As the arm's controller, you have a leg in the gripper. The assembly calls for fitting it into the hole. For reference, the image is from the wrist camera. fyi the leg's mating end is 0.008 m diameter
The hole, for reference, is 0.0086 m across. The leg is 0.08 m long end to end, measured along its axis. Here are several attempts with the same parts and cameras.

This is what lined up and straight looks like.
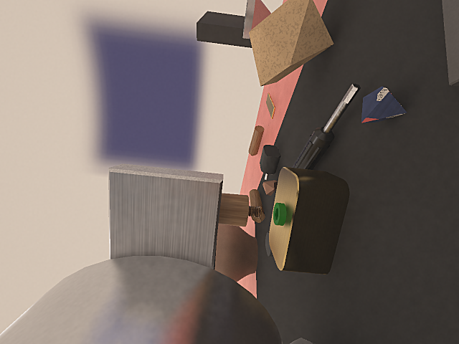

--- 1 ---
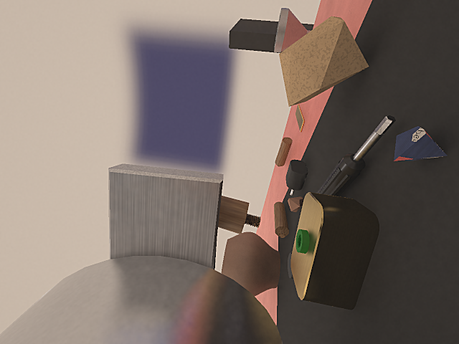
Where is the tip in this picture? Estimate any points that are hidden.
x=259, y=222
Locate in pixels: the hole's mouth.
x=298, y=240
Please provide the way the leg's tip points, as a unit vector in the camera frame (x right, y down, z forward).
[0.96, 0.26, -0.08]

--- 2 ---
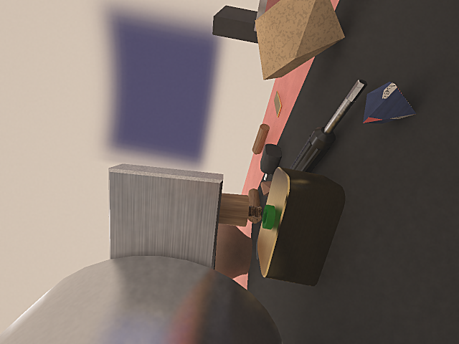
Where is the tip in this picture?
x=260, y=212
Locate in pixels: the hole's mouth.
x=265, y=216
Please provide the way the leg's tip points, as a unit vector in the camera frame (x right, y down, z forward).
[0.99, 0.10, 0.04]

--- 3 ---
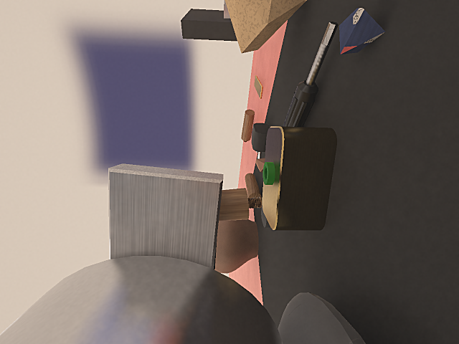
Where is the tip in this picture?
x=260, y=202
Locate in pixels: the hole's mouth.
x=265, y=173
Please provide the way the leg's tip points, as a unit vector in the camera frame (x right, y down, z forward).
[1.00, -0.07, 0.05]

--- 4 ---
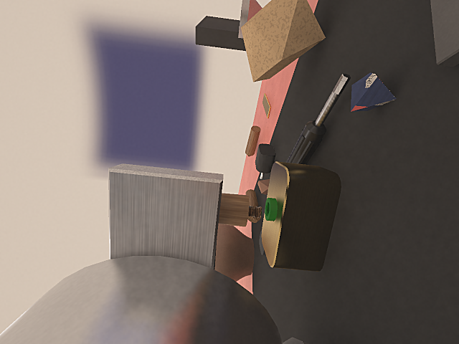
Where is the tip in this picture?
x=260, y=212
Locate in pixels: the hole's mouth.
x=267, y=208
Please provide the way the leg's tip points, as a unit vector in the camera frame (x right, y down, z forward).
[0.99, 0.10, 0.04]

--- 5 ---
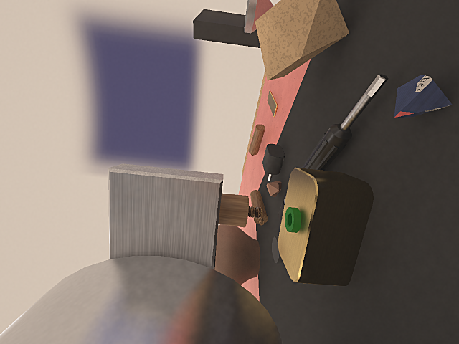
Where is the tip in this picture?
x=260, y=212
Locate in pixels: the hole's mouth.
x=289, y=219
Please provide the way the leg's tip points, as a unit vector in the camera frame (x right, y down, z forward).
[0.99, 0.11, 0.02]

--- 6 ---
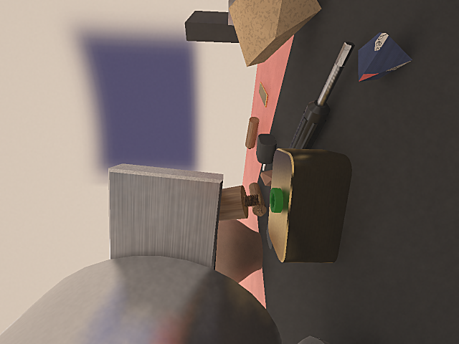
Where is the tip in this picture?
x=260, y=199
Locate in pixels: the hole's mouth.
x=272, y=200
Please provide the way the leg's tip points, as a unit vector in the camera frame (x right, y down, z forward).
[0.96, -0.17, -0.23]

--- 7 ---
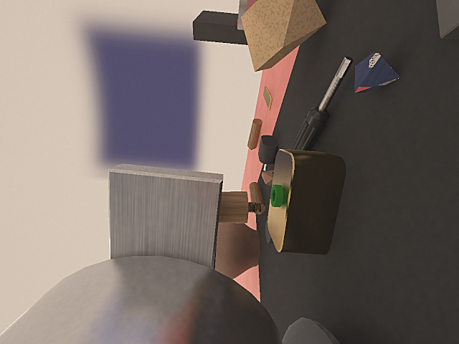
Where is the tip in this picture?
x=261, y=207
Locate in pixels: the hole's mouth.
x=273, y=195
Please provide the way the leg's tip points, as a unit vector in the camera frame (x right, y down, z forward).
[1.00, 0.01, 0.02]
